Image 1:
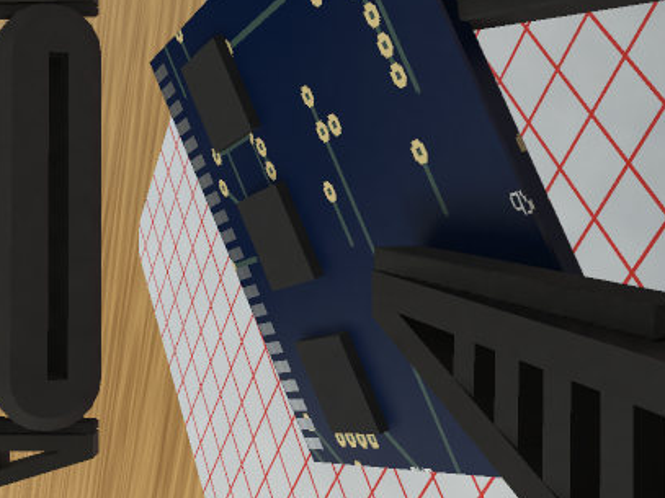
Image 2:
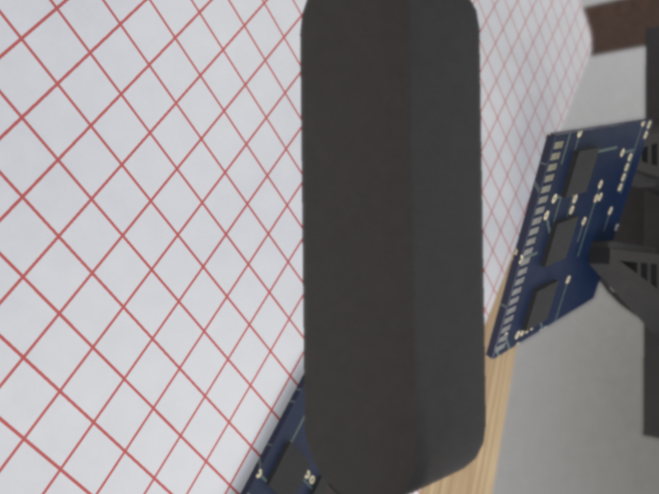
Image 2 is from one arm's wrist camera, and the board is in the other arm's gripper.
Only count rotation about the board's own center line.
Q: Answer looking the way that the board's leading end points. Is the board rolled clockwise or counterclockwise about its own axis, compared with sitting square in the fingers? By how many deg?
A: Counterclockwise, 20°
